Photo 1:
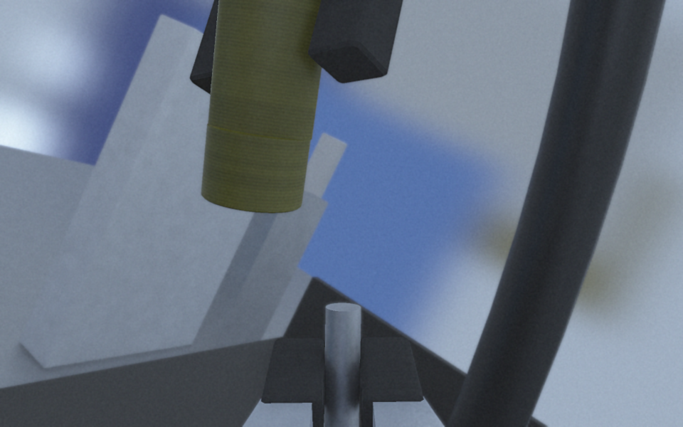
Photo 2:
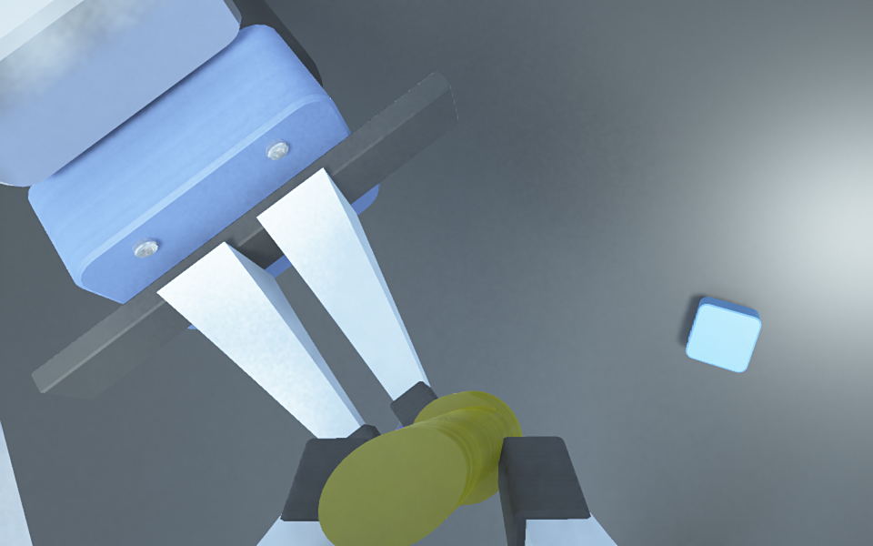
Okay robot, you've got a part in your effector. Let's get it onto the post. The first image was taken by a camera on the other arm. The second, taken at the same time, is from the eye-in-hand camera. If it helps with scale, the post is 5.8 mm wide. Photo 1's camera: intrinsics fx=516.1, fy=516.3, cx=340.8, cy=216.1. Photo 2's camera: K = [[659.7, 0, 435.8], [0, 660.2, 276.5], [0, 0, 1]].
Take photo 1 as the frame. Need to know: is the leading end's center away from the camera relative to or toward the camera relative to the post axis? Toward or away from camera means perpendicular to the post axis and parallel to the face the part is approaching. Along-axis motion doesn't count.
Away

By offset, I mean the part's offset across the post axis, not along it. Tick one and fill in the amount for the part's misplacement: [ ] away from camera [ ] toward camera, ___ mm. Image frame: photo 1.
Away from camera, 2.4 mm

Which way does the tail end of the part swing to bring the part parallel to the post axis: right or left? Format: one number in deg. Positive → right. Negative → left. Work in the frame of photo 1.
-7

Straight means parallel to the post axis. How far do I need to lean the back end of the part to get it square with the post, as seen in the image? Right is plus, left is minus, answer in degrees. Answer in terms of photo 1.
-7°

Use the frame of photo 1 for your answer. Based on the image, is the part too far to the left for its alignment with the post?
Yes

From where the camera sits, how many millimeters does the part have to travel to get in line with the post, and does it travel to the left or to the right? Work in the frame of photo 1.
15.0 mm, to the right

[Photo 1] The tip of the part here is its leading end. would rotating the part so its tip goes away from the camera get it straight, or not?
no

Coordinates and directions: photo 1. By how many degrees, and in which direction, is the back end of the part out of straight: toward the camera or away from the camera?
11°, toward the camera
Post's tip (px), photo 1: (343, 307)
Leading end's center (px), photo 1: (252, 200)
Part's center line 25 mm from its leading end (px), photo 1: (270, 40)
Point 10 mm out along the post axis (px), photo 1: (344, 246)
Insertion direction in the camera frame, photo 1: [-0.02, 1.00, 0.07]
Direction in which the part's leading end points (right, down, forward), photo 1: [-0.15, 0.96, 0.24]
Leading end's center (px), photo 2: (474, 440)
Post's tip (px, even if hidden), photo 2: (404, 468)
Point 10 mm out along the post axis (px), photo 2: (400, 480)
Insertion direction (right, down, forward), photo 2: [0.03, 0.07, 1.00]
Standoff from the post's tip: 17.1 mm
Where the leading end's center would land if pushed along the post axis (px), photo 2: (471, 424)
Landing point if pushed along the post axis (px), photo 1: (251, 303)

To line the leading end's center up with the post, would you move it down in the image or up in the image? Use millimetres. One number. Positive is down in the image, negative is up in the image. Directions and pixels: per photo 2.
8.3

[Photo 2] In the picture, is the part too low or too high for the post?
It's too high in the picture.

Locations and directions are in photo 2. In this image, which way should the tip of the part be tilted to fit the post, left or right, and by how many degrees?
Left, 12 degrees

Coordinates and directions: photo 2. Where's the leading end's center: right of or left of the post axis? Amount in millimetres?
Right, 12.8 mm
